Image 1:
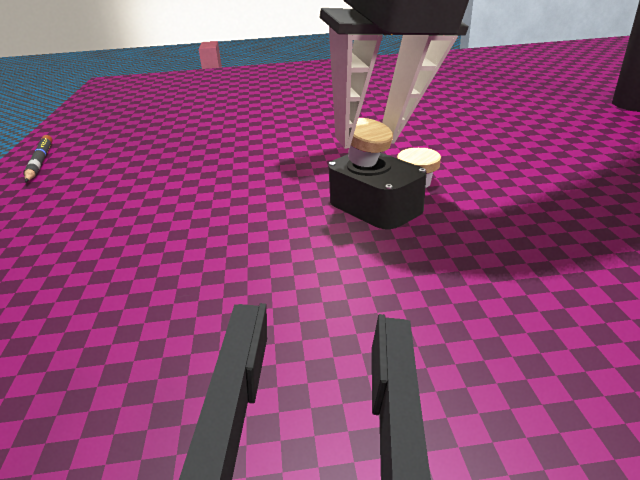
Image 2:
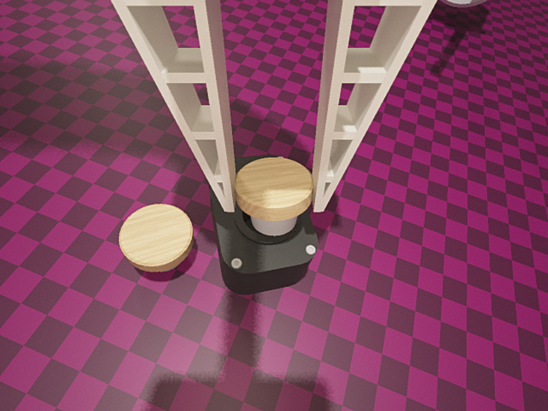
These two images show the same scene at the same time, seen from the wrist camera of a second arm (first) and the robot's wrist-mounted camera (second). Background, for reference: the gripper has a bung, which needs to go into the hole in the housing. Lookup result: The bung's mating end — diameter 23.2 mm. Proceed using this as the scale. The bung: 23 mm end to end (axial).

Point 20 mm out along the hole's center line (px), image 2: [272, 188]
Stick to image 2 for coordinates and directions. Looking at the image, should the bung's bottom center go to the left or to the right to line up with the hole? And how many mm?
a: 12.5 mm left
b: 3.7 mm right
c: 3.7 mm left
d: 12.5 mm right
c
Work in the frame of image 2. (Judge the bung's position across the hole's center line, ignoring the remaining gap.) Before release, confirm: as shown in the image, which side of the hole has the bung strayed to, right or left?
Right
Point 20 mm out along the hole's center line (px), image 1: [369, 136]
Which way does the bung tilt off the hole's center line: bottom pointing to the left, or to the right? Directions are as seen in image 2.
Right
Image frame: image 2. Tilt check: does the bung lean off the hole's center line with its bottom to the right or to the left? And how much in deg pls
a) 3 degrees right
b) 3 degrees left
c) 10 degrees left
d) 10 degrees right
d
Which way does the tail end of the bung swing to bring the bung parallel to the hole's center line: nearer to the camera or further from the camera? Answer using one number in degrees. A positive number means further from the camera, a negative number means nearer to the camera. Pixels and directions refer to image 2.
-12
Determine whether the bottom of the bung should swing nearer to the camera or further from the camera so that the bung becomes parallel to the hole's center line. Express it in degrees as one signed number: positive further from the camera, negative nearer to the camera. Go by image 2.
12
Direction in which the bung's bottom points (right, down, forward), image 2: [0.00, 0.73, 0.69]
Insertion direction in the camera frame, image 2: [-0.13, 0.54, 0.83]
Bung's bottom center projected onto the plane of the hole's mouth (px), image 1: [362, 162]
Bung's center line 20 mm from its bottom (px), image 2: [274, 185]
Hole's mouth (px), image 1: [369, 163]
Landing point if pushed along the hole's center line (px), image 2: [273, 222]
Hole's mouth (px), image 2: [267, 213]
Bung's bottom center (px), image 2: [274, 218]
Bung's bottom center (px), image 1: [362, 158]
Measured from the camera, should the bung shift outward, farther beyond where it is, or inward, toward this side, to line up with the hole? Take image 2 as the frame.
Outward
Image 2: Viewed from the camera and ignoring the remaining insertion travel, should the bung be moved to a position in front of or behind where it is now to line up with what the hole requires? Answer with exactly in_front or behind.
behind
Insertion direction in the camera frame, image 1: [0.05, 0.84, 0.54]
